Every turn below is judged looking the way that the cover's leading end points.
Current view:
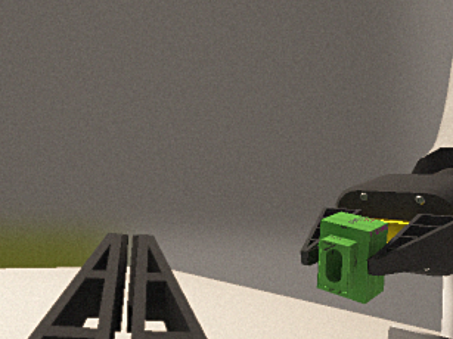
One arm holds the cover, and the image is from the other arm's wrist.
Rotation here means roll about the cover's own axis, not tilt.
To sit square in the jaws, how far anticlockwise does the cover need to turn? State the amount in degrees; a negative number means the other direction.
-9
